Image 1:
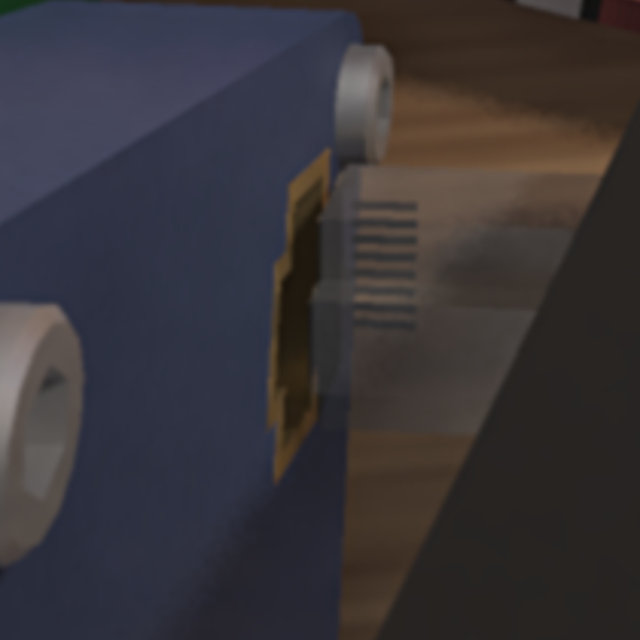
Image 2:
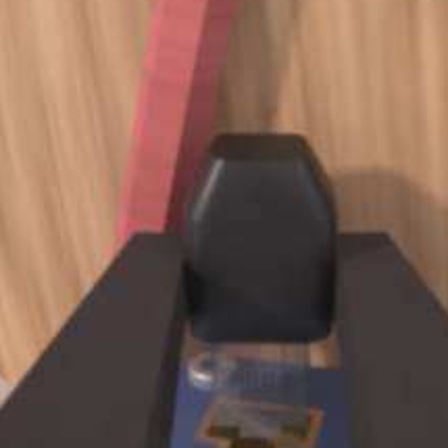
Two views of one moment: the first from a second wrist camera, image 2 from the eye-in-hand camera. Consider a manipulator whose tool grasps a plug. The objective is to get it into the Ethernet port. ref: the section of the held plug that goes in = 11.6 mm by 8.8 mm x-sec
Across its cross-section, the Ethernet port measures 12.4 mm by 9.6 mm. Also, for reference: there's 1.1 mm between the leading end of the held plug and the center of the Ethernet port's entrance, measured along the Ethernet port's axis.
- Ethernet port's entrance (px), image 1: [302, 307]
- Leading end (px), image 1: [330, 293]
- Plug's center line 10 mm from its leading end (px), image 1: [519, 301]
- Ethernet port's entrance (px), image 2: [260, 425]
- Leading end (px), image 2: [260, 412]
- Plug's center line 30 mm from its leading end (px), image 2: [260, 201]
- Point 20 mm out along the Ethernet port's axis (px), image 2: [260, 293]
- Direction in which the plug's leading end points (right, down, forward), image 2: [0.00, 0.98, 0.19]
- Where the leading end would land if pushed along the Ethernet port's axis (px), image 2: [260, 418]
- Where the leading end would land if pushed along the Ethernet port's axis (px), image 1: [309, 292]

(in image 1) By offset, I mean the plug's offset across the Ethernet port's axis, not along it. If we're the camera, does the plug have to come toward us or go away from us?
toward us

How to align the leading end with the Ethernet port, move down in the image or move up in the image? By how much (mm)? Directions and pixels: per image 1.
Down, 0.8 mm

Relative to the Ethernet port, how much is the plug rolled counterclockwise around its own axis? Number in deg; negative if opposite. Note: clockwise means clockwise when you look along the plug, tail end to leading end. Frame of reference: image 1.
13

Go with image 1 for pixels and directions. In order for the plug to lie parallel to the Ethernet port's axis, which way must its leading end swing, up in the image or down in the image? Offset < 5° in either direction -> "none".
none

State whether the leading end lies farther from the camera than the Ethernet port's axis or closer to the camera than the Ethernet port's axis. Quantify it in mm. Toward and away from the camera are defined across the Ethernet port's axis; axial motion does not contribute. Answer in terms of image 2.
Farther, 1.6 mm

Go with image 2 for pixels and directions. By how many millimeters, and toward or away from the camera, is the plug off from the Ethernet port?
1.6 mm away from the camera.
